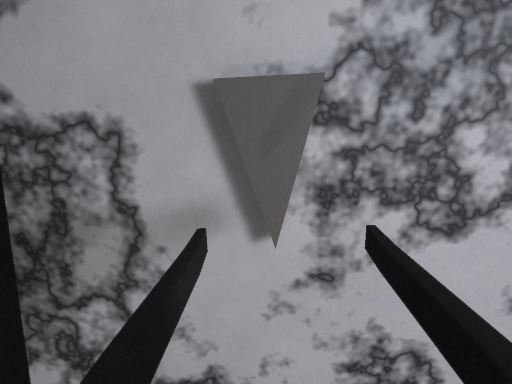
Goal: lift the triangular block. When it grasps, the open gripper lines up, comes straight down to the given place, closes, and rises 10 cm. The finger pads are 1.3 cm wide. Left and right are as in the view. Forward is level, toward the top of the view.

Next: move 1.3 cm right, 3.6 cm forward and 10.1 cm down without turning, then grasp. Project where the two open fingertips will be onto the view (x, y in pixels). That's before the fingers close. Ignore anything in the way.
[243, 137] and [348, 134]

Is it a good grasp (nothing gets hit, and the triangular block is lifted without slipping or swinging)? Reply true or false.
false

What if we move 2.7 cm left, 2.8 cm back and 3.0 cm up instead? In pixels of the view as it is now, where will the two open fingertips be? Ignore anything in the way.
[137, 327] and [316, 325]

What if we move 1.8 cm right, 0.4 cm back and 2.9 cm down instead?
[245, 224] and [381, 221]
